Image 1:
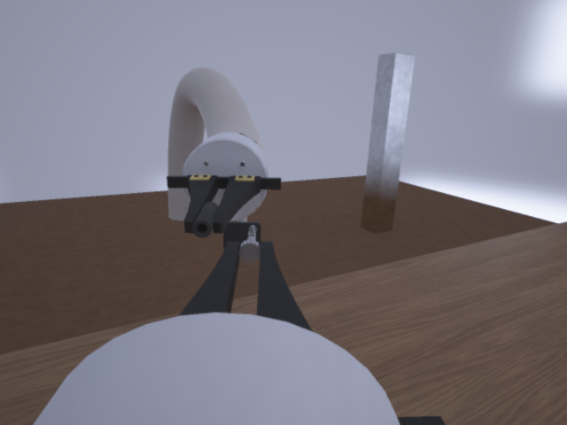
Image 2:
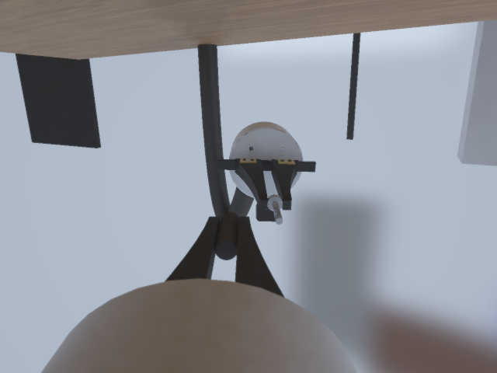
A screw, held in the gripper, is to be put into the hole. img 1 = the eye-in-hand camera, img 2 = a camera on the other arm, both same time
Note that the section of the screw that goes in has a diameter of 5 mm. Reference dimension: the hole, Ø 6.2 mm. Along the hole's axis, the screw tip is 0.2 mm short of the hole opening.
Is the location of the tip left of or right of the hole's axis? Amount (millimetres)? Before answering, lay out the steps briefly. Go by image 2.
Tip at [279, 221], hole at [229, 220]
Gap along the axis ≈ 0.2 mm
Pushed straight in, it lands at [279, 221]
Its miss has a component of 49.2 px right
Scale that way ≈ 1.54 px/mm
Offset = 49.2 / 1.54 = 31.9 mm
Answer: right, 31.9 mm
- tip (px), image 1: [252, 228]
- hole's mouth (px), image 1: [201, 229]
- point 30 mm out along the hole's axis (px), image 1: [192, 249]
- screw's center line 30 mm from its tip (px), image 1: [250, 247]
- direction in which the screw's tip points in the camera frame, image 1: [-0.03, -0.29, 0.96]
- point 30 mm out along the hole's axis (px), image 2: [232, 203]
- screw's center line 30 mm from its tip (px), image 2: [275, 205]
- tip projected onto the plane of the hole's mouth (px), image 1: [252, 228]
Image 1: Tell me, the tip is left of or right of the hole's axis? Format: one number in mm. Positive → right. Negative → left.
30.5
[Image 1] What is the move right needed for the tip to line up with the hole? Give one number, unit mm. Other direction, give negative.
-30.5
